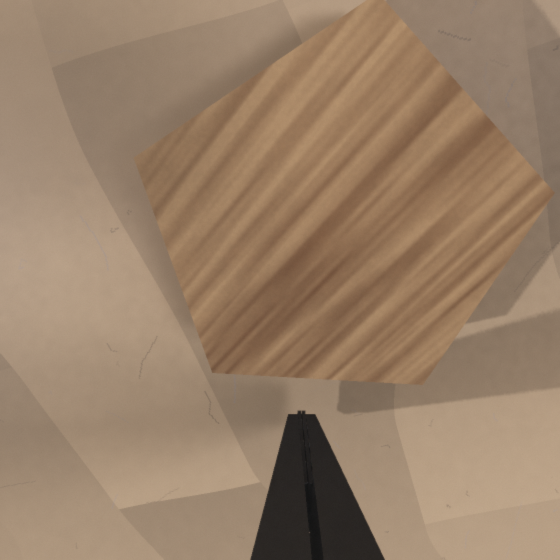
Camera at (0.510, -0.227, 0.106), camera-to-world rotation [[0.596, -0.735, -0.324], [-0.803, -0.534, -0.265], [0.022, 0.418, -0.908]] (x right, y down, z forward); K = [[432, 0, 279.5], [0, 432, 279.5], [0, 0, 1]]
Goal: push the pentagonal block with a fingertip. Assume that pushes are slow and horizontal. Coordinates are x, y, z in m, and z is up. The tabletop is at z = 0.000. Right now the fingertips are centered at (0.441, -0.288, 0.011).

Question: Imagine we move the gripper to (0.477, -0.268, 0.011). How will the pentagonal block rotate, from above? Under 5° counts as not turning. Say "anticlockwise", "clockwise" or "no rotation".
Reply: no rotation
